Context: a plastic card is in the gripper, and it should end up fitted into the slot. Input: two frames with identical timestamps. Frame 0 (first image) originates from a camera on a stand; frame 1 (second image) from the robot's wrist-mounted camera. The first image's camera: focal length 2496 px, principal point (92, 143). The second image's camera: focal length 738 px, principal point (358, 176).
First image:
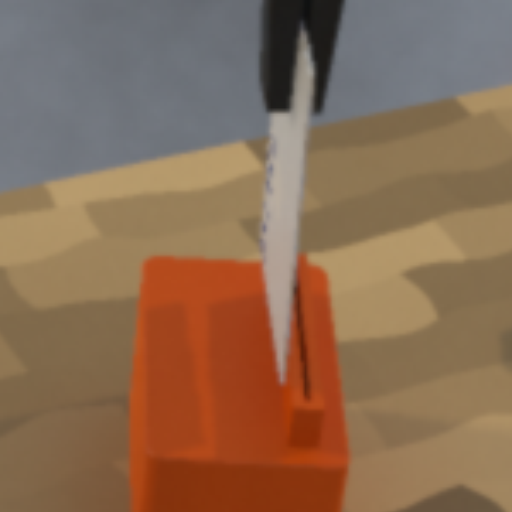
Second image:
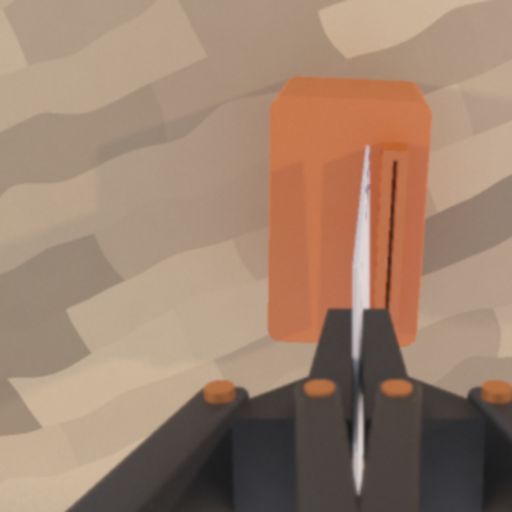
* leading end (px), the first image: (271, 313)
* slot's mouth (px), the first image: (300, 328)
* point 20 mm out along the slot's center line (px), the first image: (309, 261)
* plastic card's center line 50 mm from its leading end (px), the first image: (287, 143)
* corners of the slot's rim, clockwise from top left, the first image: (291, 264), (296, 264), (310, 397), (305, 397)
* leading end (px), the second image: (367, 236)
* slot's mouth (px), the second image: (390, 251)
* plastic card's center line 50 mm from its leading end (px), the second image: (362, 314)
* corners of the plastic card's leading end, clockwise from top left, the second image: (366, 150), (369, 150), (368, 316), (365, 316)
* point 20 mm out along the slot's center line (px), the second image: (392, 278)
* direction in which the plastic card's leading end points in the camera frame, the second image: [0.04, -0.28, 0.96]
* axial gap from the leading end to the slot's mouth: 0.6 mm
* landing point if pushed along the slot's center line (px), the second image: (367, 235)
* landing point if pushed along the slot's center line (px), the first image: (271, 315)
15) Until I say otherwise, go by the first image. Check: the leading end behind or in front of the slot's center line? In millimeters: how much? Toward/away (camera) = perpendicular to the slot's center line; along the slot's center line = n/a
behind, 3.7 mm
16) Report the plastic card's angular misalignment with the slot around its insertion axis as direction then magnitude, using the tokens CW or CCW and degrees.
CCW 2.4
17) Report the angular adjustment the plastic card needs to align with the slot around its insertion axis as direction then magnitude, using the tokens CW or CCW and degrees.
CW 2.4
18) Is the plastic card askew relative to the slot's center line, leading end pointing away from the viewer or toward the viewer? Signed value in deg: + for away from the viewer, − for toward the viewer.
+1.3
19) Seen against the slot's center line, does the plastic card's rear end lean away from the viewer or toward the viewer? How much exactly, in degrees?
toward, 1.3°
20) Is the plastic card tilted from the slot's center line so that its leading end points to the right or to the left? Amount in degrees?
right, 1.7°
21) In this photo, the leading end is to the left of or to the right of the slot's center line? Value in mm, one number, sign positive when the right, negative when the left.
-7.4
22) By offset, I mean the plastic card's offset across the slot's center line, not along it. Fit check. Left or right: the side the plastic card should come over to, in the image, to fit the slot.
Right
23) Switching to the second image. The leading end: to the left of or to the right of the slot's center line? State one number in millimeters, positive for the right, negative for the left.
-6.2
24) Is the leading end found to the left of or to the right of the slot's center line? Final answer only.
left
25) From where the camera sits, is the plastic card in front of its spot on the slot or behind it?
in front
